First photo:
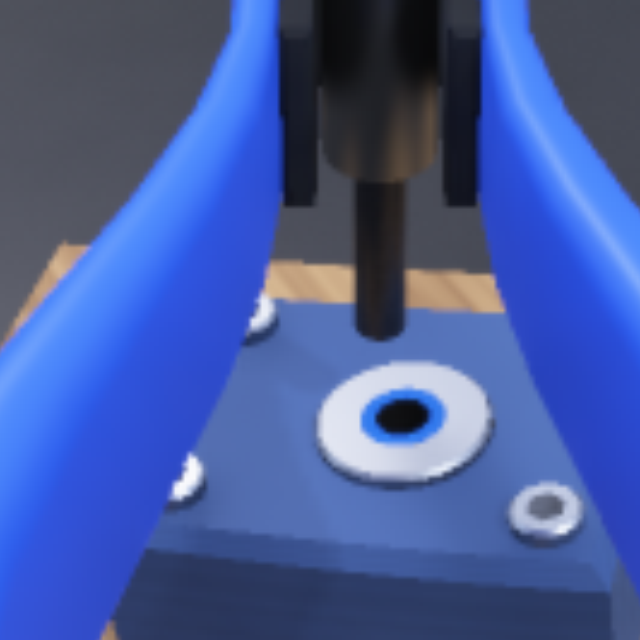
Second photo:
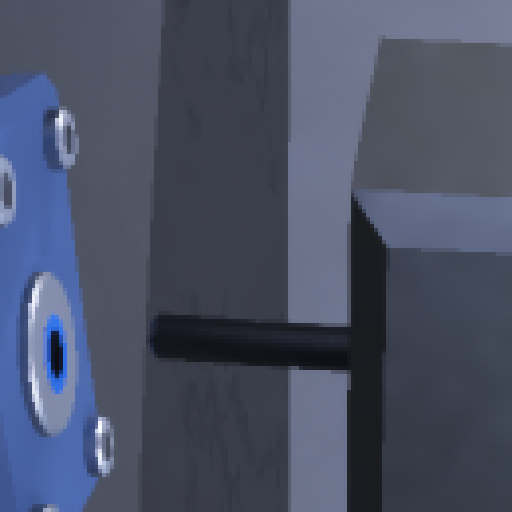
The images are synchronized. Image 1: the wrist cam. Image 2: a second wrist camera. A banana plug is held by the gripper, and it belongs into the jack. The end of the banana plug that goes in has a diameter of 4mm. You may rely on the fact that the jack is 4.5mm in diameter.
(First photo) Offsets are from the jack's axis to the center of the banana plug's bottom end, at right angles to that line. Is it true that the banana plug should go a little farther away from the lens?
No
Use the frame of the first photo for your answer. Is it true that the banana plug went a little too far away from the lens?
Yes
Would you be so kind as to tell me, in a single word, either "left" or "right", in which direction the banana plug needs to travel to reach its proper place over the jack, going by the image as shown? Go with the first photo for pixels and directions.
right
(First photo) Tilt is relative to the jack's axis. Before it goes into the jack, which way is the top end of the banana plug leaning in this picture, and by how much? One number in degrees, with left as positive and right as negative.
-6°
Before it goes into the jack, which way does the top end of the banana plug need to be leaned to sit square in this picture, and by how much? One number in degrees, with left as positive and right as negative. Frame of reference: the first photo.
6°
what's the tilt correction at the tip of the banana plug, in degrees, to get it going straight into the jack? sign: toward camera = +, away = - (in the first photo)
+3°
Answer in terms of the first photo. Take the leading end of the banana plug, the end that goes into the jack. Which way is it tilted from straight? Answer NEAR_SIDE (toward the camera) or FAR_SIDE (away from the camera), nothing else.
FAR_SIDE
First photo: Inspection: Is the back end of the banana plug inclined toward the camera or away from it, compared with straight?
The back end is inclined 3° toward the camera.
